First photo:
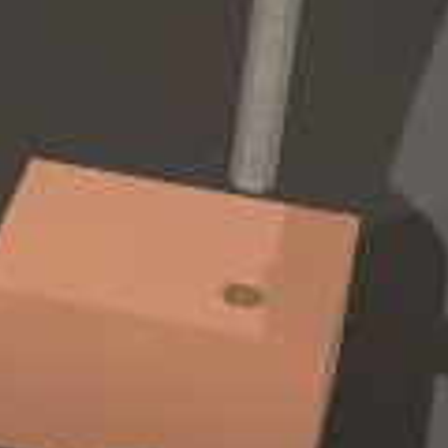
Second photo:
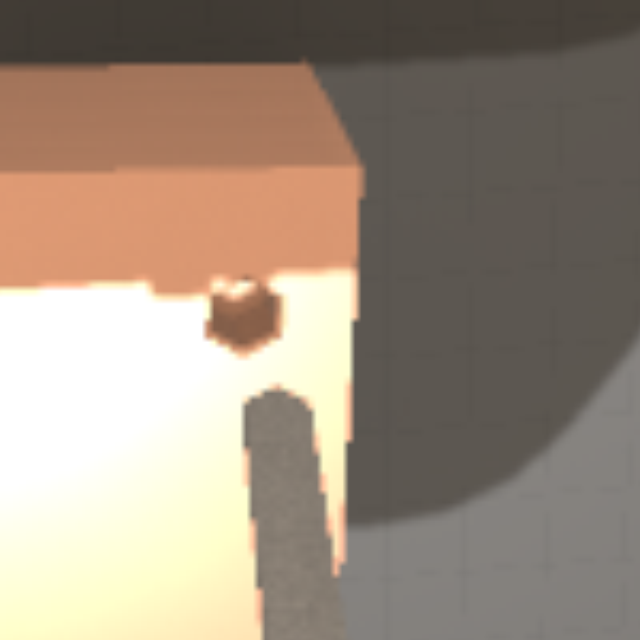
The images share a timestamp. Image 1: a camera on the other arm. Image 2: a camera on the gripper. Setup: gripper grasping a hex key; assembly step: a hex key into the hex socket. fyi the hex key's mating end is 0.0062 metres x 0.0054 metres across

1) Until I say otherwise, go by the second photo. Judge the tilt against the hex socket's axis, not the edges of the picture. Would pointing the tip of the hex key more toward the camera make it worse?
No

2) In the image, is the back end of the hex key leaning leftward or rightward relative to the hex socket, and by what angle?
Leftward, 5°
